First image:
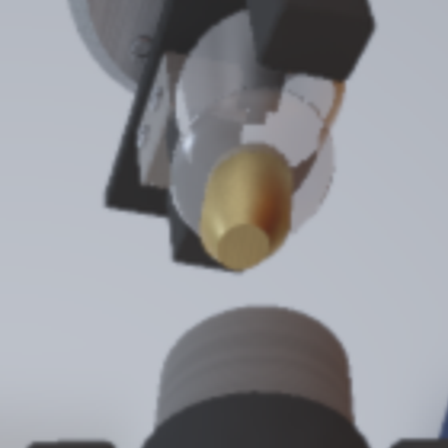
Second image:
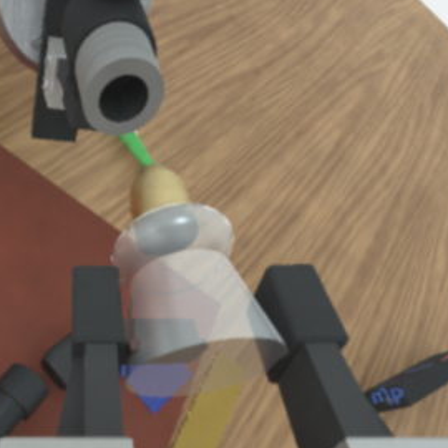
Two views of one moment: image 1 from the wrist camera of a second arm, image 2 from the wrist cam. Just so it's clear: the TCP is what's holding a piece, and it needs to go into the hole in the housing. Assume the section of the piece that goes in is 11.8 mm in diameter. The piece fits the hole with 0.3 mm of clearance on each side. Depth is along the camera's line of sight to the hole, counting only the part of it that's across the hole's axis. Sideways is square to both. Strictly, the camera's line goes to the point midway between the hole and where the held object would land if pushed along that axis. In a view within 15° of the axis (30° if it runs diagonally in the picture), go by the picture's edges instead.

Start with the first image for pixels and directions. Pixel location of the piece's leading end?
(242, 247)
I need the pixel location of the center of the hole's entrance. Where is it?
(252, 384)
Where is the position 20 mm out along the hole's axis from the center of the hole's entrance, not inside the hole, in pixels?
(254, 281)
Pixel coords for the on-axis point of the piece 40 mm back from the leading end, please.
(256, 111)
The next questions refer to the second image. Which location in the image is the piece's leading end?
(150, 175)
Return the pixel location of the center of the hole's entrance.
(123, 99)
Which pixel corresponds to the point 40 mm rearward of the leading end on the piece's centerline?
(197, 347)
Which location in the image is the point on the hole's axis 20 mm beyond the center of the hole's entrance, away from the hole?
(139, 156)
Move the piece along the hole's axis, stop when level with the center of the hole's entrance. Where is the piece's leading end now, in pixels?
(126, 93)
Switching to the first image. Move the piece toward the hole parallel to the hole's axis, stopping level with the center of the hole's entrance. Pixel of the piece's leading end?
(237, 384)
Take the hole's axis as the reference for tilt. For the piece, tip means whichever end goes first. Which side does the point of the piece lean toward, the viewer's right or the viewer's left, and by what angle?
The viewer's left, 2°
